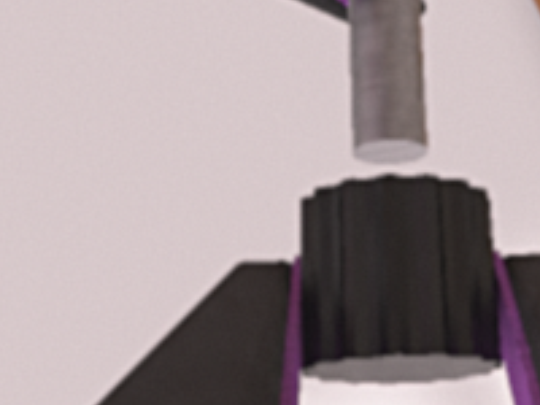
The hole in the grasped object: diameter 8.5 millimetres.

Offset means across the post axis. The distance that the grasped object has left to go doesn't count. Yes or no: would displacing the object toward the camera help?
No
